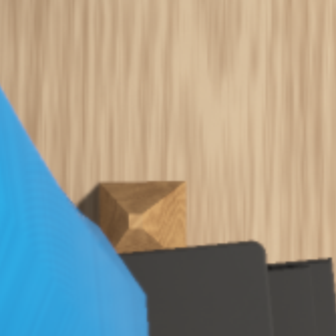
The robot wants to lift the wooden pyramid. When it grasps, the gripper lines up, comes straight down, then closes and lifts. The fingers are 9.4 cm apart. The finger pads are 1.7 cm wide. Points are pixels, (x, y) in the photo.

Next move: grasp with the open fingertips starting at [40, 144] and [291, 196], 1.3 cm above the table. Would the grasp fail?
Yes.
